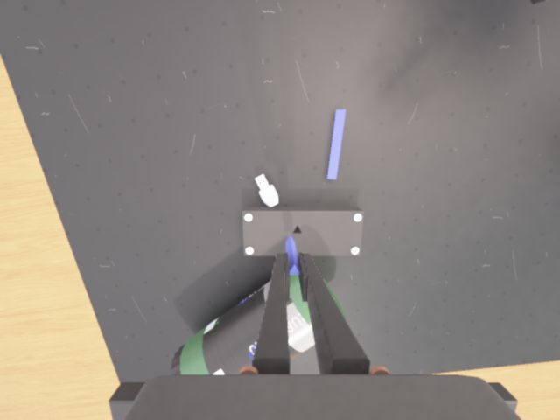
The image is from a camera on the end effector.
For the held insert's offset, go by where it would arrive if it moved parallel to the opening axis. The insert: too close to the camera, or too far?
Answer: Too far
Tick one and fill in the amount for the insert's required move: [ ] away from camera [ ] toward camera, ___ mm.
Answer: Toward camera, 4.7 mm
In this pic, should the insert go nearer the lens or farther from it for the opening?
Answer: Nearer
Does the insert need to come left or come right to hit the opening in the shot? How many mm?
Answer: Right, 7.8 mm
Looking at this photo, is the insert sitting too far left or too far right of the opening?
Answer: It's sitting too far left.
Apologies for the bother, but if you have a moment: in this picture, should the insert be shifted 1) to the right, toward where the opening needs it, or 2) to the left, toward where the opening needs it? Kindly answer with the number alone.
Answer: 1
